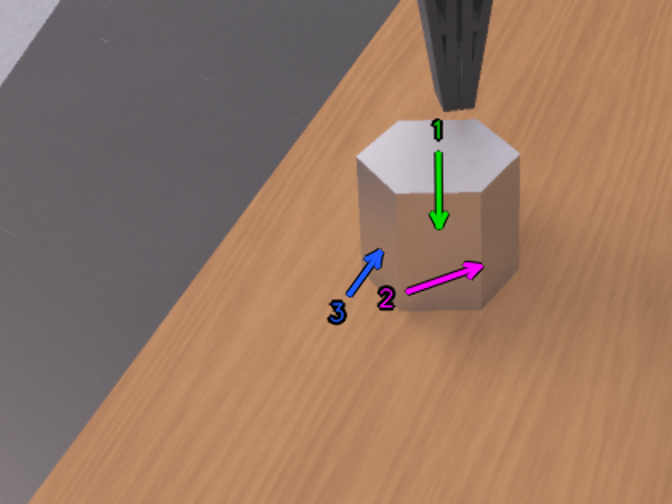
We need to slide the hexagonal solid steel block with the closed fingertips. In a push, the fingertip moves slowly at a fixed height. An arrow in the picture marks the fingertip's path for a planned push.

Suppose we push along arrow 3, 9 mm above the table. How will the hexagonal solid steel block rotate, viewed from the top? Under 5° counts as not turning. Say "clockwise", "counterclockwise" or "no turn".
clockwise
